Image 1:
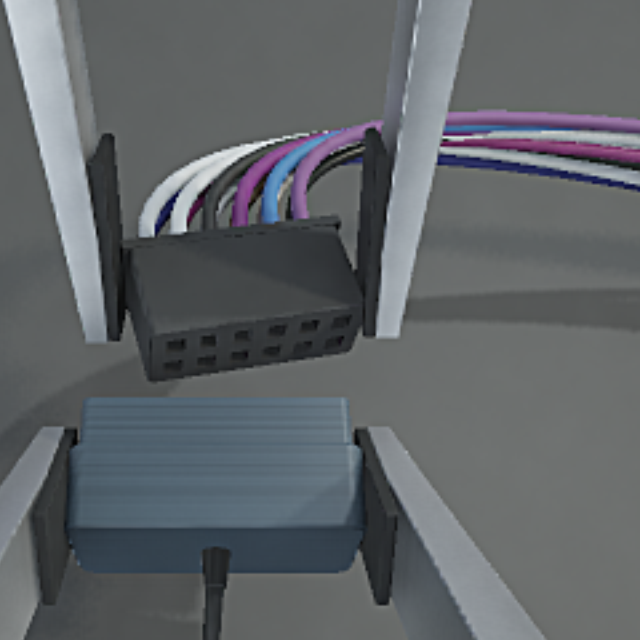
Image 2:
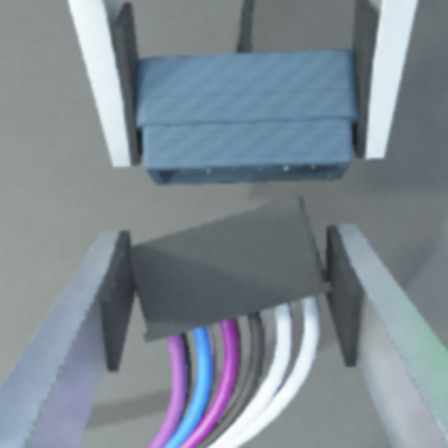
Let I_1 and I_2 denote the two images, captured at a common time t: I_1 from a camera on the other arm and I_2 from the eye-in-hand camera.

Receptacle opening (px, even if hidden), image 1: (215, 423)
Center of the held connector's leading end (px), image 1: (257, 344)
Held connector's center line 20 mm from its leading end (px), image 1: (227, 258)
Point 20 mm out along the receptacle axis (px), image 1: (215, 328)
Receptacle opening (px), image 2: (247, 174)
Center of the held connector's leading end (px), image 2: (215, 223)
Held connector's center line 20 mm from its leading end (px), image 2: (240, 312)
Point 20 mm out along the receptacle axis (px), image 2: (250, 262)
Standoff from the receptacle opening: 11.9 mm
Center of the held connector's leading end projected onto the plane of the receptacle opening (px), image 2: (213, 169)
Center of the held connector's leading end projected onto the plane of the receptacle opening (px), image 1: (258, 404)
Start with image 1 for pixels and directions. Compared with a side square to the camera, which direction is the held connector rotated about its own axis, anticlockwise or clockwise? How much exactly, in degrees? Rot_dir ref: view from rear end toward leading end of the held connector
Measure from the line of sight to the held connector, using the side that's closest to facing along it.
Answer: Anticlockwise, 20°
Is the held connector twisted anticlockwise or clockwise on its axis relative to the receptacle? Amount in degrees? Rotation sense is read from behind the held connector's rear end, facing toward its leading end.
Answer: Anticlockwise, 7°
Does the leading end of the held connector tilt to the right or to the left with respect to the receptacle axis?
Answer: Right
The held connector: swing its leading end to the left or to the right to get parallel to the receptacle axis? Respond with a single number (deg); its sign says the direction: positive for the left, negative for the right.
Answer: 15
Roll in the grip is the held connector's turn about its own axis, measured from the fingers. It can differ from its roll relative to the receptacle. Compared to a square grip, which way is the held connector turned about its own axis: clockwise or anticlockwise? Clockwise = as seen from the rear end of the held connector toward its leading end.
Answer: Anticlockwise
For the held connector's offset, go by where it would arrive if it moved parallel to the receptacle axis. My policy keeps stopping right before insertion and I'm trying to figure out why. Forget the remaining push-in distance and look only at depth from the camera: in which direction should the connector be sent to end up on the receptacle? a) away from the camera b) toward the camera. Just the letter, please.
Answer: a
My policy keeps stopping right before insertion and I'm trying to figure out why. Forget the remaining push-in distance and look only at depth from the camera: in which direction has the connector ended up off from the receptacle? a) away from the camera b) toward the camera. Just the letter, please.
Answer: b
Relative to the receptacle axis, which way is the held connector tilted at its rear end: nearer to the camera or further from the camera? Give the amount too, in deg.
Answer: Further, 3°
